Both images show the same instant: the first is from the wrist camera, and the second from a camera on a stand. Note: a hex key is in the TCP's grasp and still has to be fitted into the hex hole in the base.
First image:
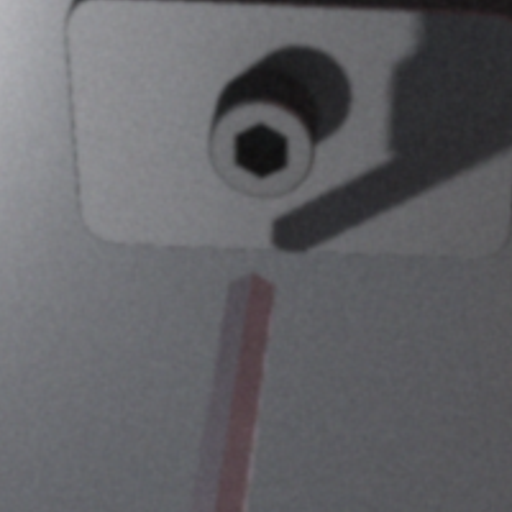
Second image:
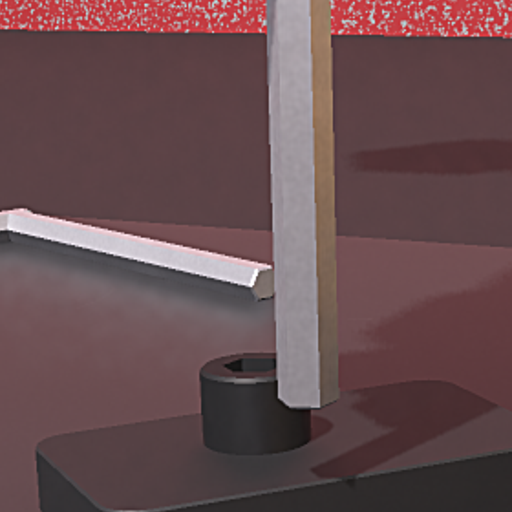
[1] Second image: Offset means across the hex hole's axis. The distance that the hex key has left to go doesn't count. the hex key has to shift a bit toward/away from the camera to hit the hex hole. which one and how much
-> away, 17.0 mm
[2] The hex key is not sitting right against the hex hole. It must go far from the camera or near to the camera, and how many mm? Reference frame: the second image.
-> Far from the camera, by 17.0 mm.
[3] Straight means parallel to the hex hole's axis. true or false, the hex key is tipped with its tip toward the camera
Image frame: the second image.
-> false
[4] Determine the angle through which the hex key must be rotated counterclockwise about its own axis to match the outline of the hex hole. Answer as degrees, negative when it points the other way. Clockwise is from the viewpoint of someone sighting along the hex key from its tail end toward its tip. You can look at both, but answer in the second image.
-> 2
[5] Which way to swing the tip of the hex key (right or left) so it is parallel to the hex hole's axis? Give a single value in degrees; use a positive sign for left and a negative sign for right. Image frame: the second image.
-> -1
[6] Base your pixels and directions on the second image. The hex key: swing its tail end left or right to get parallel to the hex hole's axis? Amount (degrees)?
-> 1° left
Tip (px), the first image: x=252, y=292
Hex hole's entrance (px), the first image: x=261, y=150
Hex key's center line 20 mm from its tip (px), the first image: x=236, y=396
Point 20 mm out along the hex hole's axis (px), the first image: x=247, y=237
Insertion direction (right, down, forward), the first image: [0.00, -0.63, 0.78]
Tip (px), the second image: x=308, y=401
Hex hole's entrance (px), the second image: x=253, y=365
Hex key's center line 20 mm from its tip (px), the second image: x=303, y=208
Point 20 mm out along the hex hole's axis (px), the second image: x=245, y=183
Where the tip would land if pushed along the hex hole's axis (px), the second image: x=308, y=404
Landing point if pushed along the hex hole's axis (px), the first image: x=252, y=290
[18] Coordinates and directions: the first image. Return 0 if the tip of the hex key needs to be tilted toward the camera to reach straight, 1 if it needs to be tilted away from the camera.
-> 1
